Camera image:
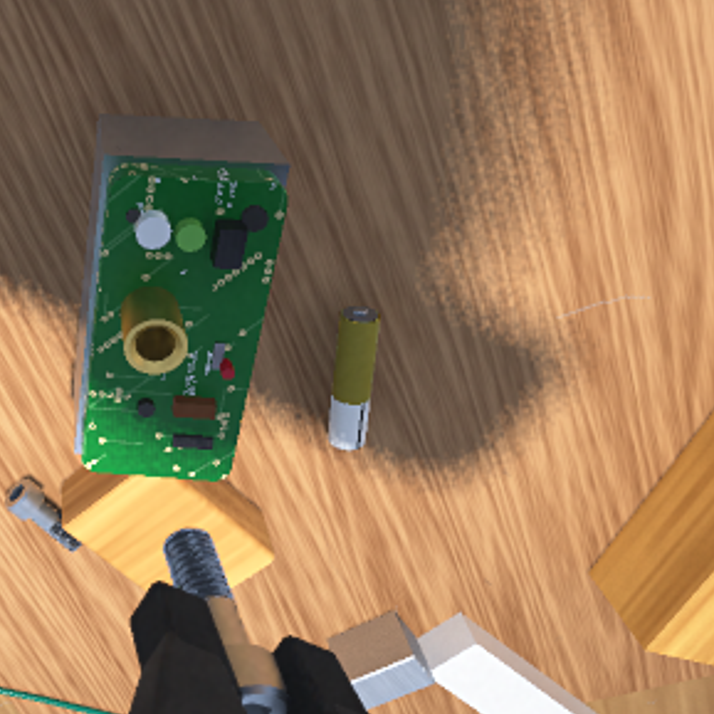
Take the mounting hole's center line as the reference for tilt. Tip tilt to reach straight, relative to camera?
9° away from the camera.
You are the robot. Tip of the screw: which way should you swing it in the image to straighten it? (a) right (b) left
a
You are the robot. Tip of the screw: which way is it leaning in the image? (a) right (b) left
b
